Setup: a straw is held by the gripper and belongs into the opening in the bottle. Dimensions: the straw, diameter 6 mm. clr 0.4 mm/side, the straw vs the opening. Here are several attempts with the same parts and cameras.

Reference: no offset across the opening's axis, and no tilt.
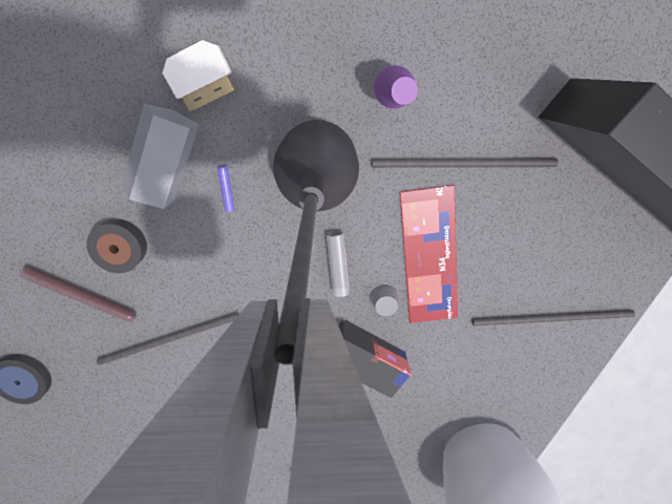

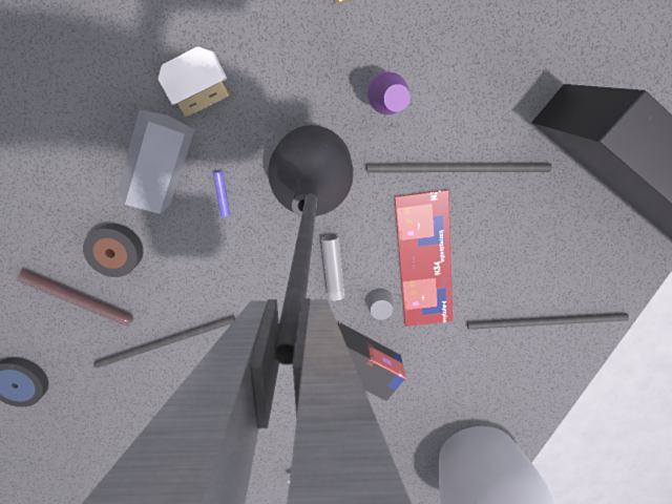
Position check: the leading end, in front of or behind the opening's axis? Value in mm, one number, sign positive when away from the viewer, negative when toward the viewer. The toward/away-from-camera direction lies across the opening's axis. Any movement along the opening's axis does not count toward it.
-4.1

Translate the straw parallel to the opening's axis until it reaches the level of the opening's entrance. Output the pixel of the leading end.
[311, 199]

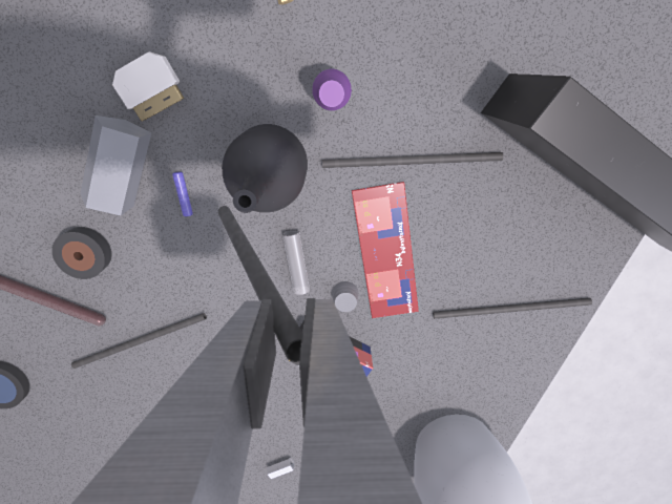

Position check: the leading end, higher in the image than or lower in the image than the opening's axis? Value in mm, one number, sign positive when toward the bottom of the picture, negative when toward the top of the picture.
+0.3

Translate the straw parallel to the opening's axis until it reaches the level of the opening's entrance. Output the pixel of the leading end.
[231, 202]

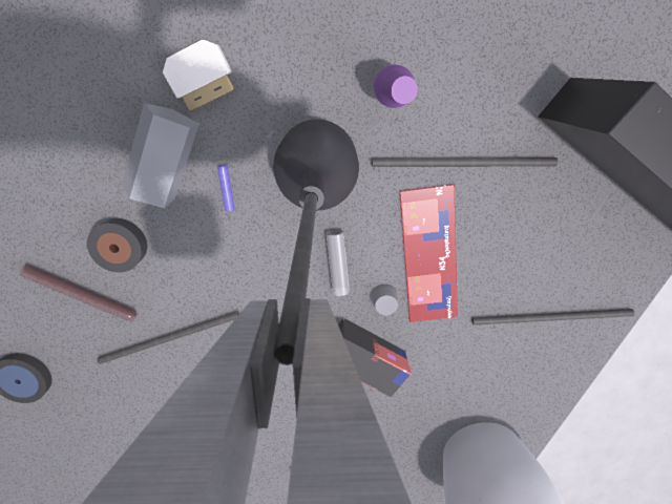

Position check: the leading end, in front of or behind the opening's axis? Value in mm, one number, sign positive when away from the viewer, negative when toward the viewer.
-0.1

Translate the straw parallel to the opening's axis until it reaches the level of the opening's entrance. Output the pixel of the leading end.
[311, 198]

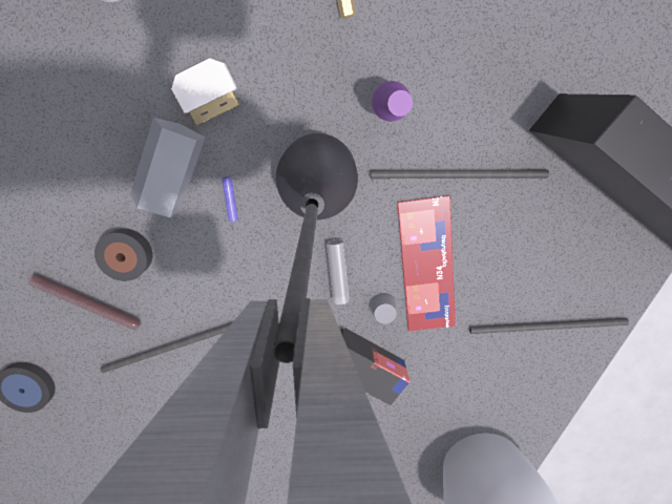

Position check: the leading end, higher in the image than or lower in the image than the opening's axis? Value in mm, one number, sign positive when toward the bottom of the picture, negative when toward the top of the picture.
+0.2

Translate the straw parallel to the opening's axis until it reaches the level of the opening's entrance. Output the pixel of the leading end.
[312, 204]

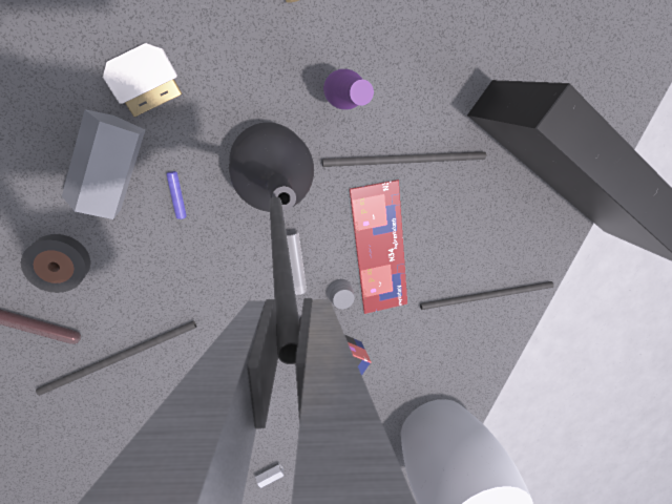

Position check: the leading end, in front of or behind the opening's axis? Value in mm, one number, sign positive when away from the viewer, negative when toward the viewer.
-1.7

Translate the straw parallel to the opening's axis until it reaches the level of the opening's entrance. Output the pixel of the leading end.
[274, 198]
